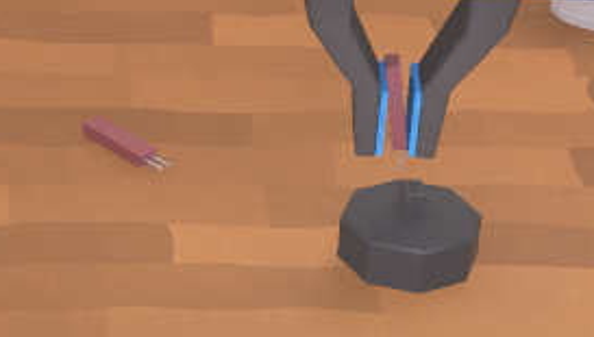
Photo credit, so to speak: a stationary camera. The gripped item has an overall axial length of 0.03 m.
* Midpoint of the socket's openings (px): [413, 186]
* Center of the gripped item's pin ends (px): [401, 166]
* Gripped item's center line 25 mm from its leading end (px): [393, 78]
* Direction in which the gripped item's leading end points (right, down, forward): [0.11, 0.82, 0.57]
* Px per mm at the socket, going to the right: 4.2
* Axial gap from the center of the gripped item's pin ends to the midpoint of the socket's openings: 6 mm
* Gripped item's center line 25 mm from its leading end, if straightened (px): [410, 73]
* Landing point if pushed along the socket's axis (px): [399, 189]
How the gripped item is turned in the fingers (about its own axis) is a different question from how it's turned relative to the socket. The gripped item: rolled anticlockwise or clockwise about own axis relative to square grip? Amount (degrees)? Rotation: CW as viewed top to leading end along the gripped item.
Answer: Unclear from this view: probably between 32° clockwise and 40° anticlockwise. A closer look or another angle would help.
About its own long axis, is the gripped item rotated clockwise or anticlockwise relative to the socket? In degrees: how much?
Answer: Can't tell exactly from this view: somewhere between 28° clockwise and 45° anticlockwise. A closer look or another angle would help.
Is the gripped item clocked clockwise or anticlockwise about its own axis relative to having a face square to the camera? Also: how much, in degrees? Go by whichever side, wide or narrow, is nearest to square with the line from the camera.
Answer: Can't tell exactly from this view: somewhere between 48° clockwise and 24° anticlockwise. I'd look again from closer, or from another side.
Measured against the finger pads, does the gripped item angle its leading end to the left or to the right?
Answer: Right
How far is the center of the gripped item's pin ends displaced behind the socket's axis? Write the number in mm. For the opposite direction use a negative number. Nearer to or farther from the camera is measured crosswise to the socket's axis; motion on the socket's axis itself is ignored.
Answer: -2
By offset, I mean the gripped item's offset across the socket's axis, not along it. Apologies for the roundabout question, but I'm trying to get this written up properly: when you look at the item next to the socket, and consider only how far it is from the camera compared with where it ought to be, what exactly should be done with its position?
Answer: Move it farther from the camera
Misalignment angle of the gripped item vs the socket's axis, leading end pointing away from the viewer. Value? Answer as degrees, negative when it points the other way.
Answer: +6
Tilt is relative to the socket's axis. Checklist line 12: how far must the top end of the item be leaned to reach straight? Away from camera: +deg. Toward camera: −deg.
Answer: 6°
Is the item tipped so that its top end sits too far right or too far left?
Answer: left
